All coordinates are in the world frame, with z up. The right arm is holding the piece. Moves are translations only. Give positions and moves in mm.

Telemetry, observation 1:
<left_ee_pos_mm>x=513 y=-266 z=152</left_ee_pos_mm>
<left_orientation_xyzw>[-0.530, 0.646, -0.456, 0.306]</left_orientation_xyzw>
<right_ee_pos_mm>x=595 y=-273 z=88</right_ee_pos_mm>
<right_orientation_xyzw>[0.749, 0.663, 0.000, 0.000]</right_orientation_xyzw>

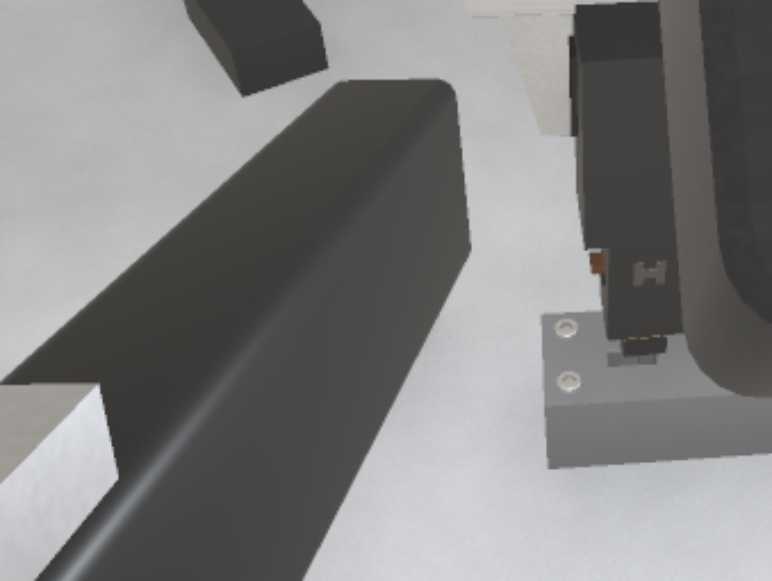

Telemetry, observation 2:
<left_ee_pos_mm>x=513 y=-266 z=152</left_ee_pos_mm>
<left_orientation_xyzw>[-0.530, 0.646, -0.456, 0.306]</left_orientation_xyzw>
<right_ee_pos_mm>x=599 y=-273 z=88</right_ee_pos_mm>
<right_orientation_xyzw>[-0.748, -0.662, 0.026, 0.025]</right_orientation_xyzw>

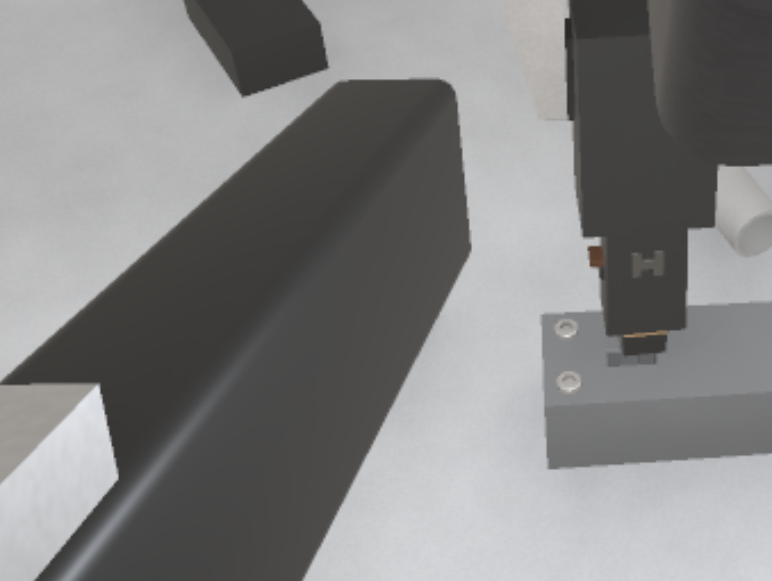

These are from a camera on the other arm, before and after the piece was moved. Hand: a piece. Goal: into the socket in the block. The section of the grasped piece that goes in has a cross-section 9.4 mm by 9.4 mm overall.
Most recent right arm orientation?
[-0.748, -0.662, 0.026, 0.025]

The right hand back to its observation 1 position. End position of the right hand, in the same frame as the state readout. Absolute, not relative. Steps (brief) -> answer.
Now at x=599 y=-273 z=88
Move by x=-4 y=0 z=0
x: 599 - 4 = 595
y: -273 + 0 = -273
z: 88 + 0 = 88
=> x=595 y=-273 z=88

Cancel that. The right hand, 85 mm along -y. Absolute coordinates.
x=599 y=-358 z=88
